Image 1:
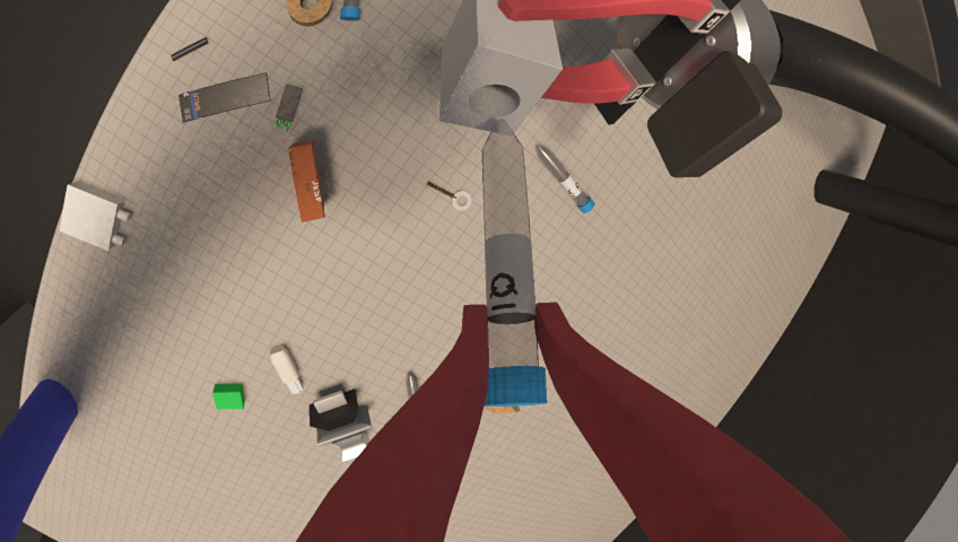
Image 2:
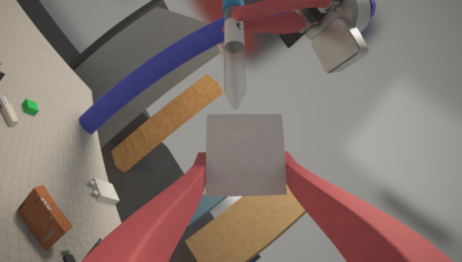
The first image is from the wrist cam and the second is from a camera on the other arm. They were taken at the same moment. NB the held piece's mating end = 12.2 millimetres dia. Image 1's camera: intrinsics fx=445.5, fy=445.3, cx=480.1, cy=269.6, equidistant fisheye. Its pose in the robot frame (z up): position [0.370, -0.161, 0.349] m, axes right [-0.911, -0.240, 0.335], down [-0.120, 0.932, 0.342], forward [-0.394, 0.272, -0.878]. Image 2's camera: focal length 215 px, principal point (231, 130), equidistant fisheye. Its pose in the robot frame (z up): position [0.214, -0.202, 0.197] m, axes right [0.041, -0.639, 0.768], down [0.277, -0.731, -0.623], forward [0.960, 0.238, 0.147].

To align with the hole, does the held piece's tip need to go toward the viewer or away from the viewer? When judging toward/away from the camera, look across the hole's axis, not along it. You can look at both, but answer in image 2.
away
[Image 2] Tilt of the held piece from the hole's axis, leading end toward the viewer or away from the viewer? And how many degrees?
0°
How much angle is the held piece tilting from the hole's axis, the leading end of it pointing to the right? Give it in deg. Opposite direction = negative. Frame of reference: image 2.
0
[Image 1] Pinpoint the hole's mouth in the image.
(494, 101)
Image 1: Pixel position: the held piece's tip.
(500, 121)
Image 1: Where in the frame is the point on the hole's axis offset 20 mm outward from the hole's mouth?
(497, 153)
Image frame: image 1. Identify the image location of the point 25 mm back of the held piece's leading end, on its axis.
(505, 192)
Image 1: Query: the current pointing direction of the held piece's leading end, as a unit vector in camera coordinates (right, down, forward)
[-0.02, -0.94, 0.34]
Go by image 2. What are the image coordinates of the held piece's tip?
(235, 108)
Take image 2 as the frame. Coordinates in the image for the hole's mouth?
(237, 122)
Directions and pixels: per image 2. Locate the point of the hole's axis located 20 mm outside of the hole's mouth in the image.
(236, 88)
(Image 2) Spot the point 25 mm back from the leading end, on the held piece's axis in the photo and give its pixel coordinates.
(234, 68)
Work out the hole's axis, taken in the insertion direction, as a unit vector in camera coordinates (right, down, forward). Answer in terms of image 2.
[0.01, 0.96, -0.28]
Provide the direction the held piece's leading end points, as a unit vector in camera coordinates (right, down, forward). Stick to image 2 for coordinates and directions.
[0.01, 0.96, -0.28]
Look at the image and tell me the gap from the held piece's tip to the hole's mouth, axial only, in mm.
6.8
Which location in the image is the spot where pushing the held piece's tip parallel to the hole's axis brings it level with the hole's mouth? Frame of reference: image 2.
(236, 120)
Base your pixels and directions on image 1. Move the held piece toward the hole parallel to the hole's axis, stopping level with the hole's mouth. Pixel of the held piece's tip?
(499, 105)
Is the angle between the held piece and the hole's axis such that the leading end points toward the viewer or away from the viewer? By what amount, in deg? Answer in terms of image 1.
0°
